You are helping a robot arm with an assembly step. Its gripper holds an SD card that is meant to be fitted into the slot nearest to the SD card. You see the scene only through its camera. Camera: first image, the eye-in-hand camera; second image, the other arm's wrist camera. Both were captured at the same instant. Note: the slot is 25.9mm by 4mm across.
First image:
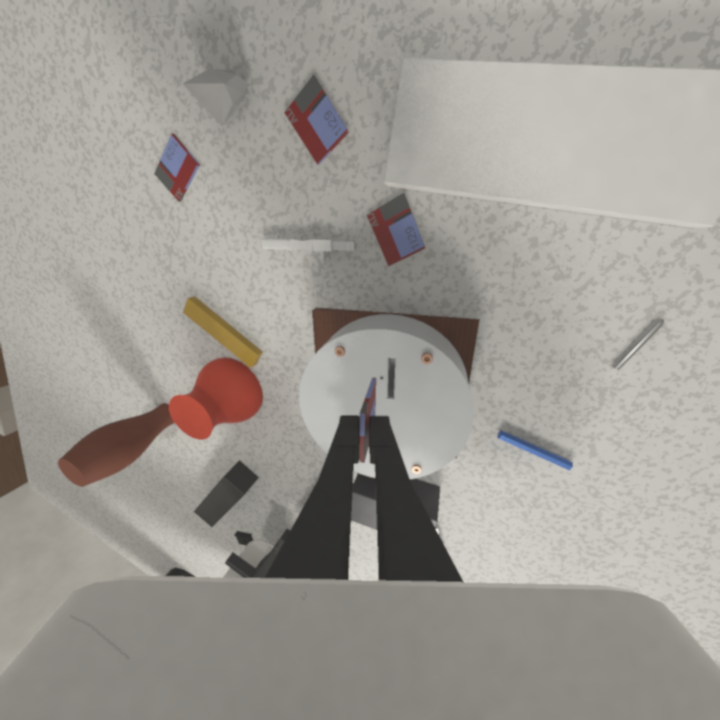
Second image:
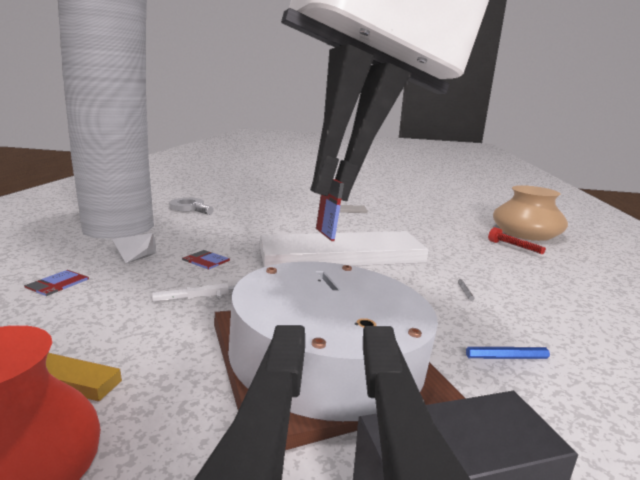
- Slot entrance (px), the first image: [391, 378]
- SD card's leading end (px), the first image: [373, 399]
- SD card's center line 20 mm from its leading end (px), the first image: [367, 421]
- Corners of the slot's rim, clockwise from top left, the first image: [388, 358], [395, 358], [393, 398], [387, 397]
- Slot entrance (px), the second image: [328, 280]
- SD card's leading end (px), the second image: [324, 235]
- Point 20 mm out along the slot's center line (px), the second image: [332, 248]
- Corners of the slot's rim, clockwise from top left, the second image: [317, 271], [323, 271], [339, 289], [333, 290]
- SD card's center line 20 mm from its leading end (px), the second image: [329, 200]
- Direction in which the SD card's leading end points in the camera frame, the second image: [-0.15, 0.95, 0.28]
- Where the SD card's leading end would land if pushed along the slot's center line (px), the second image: [318, 279]
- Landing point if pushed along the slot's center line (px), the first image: [382, 375]

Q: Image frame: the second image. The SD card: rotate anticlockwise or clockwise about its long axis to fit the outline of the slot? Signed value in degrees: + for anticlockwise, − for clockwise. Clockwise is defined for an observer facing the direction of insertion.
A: 0.0

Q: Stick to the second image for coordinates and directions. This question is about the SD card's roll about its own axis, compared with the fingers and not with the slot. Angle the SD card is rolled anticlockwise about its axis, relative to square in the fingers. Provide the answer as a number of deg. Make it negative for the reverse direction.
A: 0.0

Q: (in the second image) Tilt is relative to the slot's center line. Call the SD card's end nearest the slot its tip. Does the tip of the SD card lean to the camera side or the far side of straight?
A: It leans to the camera side, by 2.5°.

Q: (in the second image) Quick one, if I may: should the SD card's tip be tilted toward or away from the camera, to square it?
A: Away

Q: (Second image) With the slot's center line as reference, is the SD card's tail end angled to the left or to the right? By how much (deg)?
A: 1.2° right

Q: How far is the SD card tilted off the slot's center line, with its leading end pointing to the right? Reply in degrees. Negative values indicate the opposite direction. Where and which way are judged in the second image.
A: -1.2

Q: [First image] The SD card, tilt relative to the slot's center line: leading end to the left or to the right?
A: Left

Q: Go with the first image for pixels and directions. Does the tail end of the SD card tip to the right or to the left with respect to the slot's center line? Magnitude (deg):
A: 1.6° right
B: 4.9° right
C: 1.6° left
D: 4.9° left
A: A
